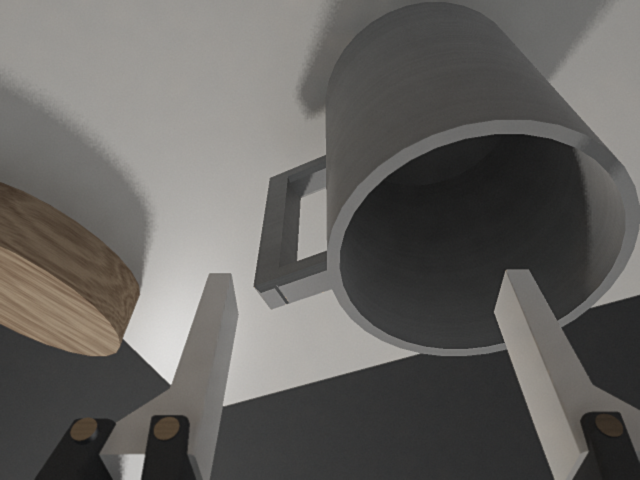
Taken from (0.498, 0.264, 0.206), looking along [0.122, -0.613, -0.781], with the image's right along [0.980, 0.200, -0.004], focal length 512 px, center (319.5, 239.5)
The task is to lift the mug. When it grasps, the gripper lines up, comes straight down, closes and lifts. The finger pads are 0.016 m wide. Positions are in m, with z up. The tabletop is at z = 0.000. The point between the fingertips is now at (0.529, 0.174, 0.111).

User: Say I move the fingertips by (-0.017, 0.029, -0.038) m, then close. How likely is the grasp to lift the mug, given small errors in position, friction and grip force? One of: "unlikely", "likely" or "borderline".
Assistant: borderline

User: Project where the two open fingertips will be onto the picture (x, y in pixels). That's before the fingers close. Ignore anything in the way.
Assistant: (203, 117) and (448, 113)

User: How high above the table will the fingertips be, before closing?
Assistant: 0.072 m

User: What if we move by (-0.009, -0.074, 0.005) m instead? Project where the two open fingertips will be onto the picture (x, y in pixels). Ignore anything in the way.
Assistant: (184, 452) and (387, 451)
